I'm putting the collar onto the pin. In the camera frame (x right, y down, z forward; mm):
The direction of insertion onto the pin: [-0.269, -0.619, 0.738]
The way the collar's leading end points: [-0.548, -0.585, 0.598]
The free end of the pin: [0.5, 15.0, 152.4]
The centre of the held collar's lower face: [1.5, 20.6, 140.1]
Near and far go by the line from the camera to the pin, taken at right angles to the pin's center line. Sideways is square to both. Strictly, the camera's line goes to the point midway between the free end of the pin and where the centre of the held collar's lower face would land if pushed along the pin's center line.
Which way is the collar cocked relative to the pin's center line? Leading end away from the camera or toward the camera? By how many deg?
toward, 8°

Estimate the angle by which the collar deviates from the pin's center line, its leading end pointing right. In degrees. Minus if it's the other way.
-16

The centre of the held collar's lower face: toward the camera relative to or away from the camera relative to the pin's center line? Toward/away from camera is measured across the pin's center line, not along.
toward

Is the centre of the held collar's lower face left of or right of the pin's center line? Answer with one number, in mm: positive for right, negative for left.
-1.5
